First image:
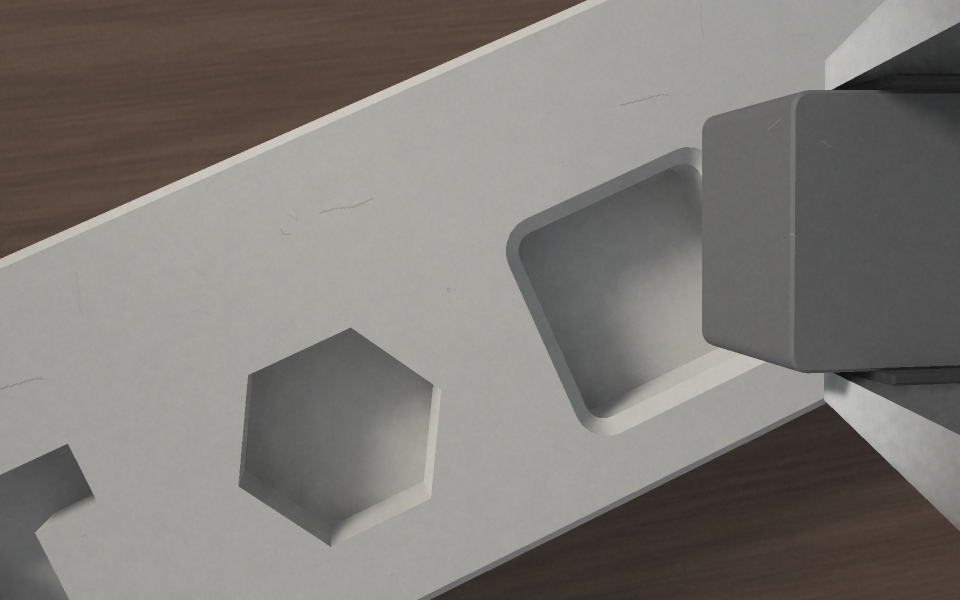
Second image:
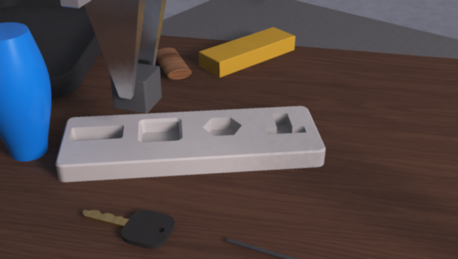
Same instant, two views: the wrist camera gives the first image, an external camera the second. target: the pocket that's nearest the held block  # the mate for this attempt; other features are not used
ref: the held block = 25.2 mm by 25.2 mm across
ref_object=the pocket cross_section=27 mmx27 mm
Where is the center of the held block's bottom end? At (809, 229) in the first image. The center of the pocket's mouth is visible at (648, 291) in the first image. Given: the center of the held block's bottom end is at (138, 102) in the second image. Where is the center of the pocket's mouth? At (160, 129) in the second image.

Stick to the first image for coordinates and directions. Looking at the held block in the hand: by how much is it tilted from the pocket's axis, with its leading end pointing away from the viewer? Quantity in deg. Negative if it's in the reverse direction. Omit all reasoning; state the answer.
0

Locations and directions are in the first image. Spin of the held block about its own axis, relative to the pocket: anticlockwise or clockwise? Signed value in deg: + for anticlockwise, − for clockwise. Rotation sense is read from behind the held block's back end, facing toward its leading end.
-24

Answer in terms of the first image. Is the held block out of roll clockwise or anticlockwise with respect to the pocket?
clockwise

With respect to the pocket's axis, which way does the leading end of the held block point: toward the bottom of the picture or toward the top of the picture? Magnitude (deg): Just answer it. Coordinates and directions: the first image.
1 degree up

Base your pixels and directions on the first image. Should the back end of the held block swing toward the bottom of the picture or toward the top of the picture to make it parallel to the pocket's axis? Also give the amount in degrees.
1 degree up

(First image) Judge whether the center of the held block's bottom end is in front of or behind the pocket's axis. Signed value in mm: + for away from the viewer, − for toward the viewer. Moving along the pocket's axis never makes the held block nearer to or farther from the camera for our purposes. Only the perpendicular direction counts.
10.6
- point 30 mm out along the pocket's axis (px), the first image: (731, 305)
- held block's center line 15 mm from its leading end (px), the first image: (878, 230)
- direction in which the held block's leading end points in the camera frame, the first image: [-0.15, -0.07, 0.99]
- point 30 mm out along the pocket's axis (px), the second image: (157, 92)
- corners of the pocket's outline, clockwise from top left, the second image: (141, 120), (178, 118), (179, 138), (140, 140)
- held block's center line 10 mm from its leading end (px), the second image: (137, 89)
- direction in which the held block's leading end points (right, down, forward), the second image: [0.00, 0.86, 0.52]
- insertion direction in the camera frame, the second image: [0.00, 0.85, 0.53]
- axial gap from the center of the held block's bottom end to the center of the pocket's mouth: 24.4 mm
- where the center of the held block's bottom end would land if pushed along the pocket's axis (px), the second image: (141, 132)
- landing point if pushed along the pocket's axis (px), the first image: (729, 231)
